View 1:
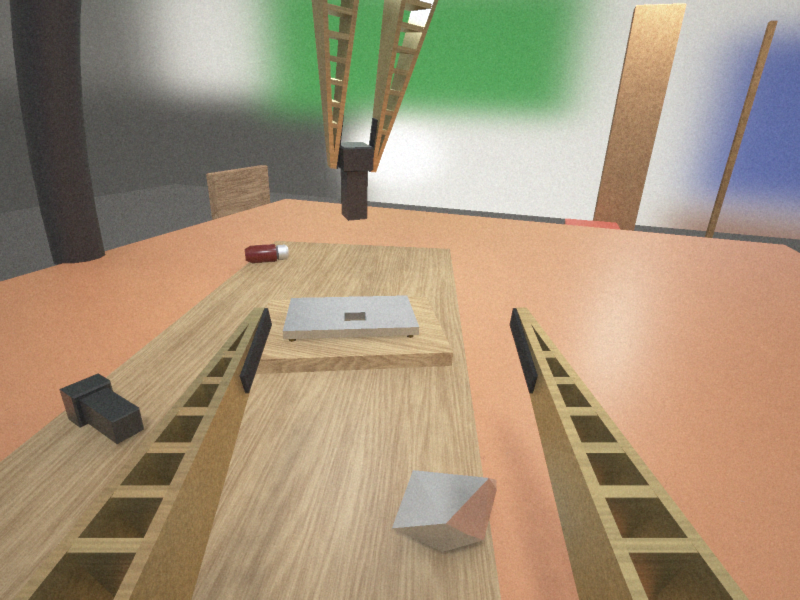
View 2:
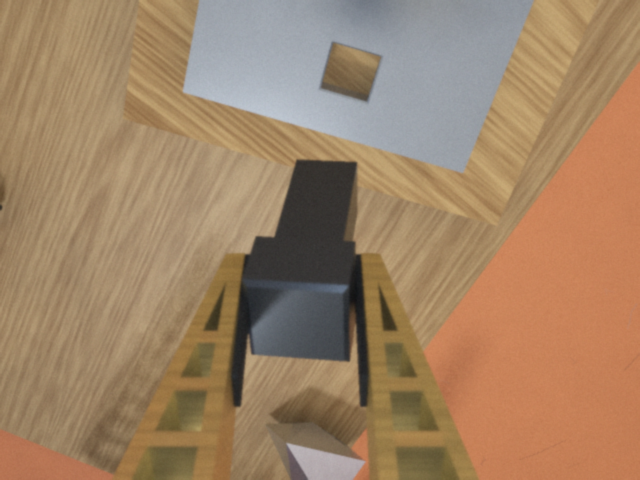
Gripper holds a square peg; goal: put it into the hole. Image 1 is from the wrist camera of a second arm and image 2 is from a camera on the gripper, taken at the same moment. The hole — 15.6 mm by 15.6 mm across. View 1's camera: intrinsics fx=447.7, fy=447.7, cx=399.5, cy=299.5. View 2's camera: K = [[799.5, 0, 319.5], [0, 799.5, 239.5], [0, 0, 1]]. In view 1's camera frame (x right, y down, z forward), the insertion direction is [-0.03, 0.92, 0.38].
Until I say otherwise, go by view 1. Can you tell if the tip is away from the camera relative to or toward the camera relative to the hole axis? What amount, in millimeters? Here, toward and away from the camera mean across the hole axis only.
0 mm
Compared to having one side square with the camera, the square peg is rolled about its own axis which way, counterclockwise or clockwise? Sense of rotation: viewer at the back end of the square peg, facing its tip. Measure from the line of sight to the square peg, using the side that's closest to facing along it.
Counterclockwise
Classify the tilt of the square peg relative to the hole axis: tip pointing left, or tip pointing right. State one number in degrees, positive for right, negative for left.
0
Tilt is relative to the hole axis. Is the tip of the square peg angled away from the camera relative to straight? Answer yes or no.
yes
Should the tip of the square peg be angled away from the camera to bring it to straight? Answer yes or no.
no
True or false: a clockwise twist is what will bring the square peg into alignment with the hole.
True
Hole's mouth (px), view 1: (354, 315)
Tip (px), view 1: (354, 217)
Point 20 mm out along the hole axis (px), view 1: (354, 291)
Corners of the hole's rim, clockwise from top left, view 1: (344, 311), (364, 311), (365, 319), (344, 320)
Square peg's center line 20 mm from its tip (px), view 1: (354, 188)
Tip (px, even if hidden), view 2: (328, 184)
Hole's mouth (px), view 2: (350, 73)
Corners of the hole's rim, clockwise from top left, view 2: (333, 43), (381, 57), (367, 102), (320, 88)
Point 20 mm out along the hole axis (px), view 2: (345, 96)
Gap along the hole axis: 75 mm
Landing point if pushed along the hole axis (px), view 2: (350, 74)
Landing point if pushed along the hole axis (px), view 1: (355, 316)
